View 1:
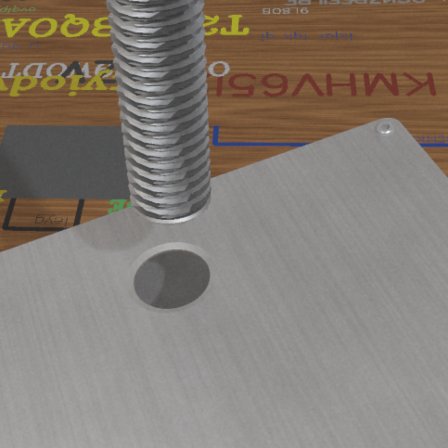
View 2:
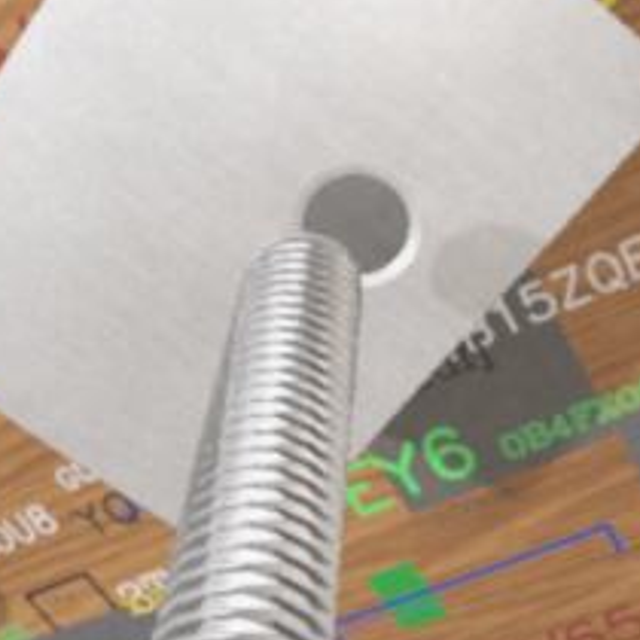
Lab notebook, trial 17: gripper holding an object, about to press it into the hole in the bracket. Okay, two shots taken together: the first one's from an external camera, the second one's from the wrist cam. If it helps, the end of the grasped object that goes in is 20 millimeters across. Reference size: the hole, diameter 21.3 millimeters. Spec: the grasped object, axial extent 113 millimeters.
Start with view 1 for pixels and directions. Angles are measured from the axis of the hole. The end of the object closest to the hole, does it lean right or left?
It leans left.
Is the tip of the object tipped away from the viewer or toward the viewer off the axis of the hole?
toward
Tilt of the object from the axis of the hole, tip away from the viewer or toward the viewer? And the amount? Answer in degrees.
toward, 6 degrees
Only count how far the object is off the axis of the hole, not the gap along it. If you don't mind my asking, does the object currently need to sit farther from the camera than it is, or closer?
farther
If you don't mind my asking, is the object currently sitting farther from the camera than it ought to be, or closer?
closer
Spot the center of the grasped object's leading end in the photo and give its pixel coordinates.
(171, 201)
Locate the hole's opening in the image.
(171, 276)
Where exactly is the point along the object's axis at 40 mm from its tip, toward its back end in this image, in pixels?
(159, 50)
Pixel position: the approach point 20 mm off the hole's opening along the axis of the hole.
(158, 226)
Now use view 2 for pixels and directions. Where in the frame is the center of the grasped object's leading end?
(303, 282)
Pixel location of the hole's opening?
(356, 227)
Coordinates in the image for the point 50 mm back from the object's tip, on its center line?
(268, 483)
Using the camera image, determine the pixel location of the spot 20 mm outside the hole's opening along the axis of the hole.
(351, 262)
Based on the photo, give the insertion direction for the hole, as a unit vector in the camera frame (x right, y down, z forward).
[0.00, -0.44, 0.90]
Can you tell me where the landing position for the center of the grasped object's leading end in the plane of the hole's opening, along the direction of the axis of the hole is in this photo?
(318, 220)
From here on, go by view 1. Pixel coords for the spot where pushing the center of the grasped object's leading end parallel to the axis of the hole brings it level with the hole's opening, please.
(190, 289)
